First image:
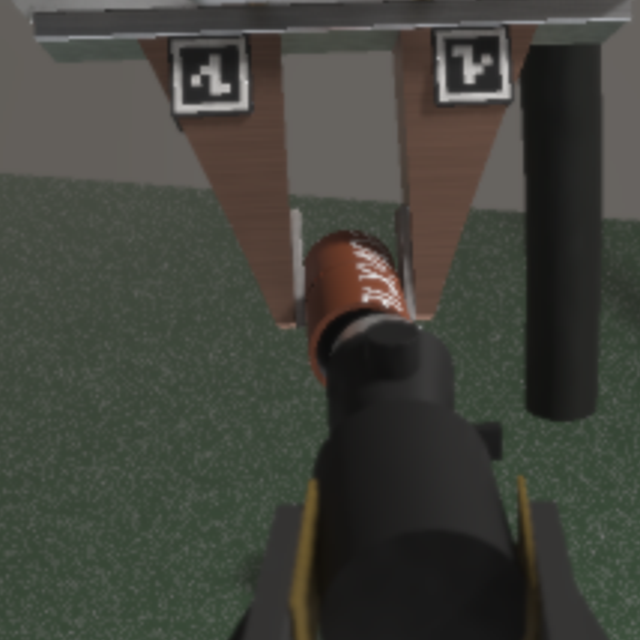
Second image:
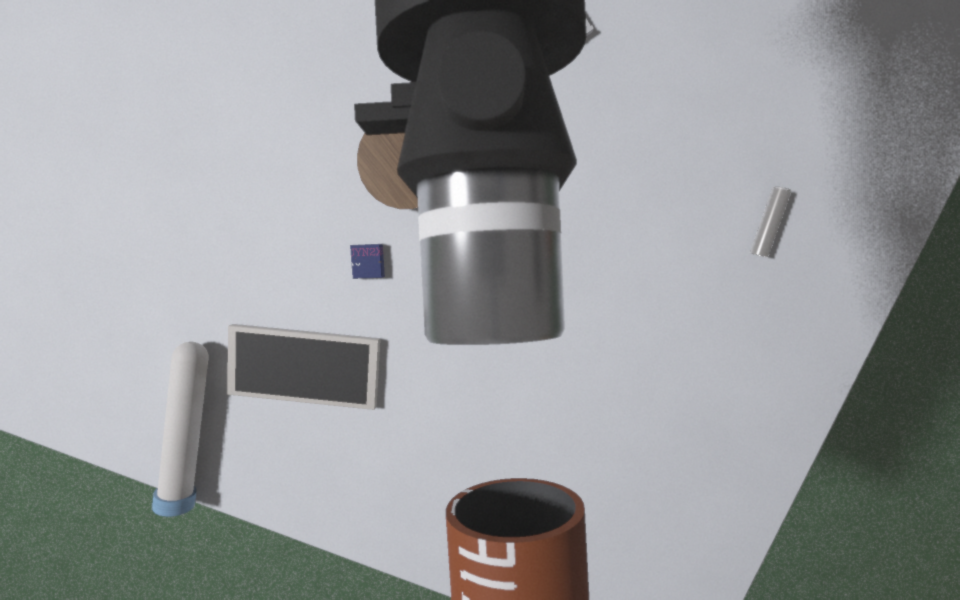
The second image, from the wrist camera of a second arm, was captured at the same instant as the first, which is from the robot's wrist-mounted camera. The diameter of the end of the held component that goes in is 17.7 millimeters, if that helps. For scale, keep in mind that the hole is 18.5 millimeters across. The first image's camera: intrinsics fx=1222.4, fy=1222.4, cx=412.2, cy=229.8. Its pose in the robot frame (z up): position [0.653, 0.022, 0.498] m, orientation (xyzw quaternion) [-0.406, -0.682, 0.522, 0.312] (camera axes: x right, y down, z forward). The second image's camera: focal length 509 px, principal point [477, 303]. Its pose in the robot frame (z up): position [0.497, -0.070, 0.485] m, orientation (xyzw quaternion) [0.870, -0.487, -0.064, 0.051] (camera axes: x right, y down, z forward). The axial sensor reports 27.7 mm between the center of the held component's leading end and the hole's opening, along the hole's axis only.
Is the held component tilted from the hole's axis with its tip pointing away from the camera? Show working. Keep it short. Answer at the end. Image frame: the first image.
Tip at [381, 358]
50 mm back along its center line: [412, 536]
If it were straight, that would be at [417, 524]
The difference has a component of 11.4 px away from the camera
At about 6.38 px/mm, that's 11.4 / 6.38 = 1.8 mm
Its tail end leans asin(1.8 / 50) = 2° that way, so its tip points towards the camera
=> no

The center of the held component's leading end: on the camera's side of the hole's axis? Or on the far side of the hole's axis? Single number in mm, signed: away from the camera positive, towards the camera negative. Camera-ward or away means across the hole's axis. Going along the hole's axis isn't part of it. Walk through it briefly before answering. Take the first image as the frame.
The first image: tip at [381, 358], hole at [363, 351]
The second image: tip at [494, 337], hole at [514, 506]
Let g be the gap along the axis, d the offset away from the first image's camera, and s the offset to the right in the first image
s ≈ 3.0 mm
In the first image it looks 1.8 mm out along the axis: 0.44 g + 0.9 d - 0.01 s = 1.8
In the second image it looks 19.9 mm out along the axis: 0.9 g + 0.42 d - 0.07 s = 19.9
Solving: g = 27.7 mm, d = -11.5 mm
=> -11.5

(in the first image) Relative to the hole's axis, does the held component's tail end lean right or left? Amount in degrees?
left, 1 degree
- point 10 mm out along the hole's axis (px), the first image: [367, 374]
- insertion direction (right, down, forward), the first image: [-0.12, -0.34, 0.93]
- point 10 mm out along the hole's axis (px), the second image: [510, 442]
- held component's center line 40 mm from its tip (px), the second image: [480, 18]
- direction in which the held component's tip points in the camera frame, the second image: [0.05, 1.00, 0.02]
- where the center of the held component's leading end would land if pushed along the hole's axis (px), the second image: [507, 548]
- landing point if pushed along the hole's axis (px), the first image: [367, 295]

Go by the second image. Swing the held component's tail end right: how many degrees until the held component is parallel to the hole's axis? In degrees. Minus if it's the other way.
-1

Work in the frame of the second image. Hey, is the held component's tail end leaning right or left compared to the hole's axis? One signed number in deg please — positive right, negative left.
+1
